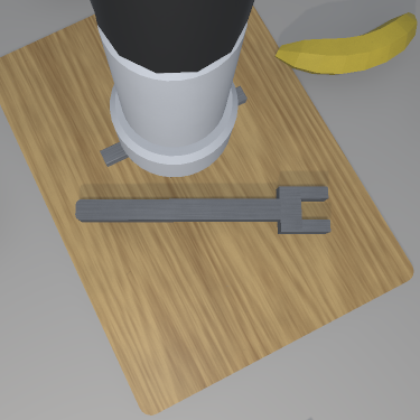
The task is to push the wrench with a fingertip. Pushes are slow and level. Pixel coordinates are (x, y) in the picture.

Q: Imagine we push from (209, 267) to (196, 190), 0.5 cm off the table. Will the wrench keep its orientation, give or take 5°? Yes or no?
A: No
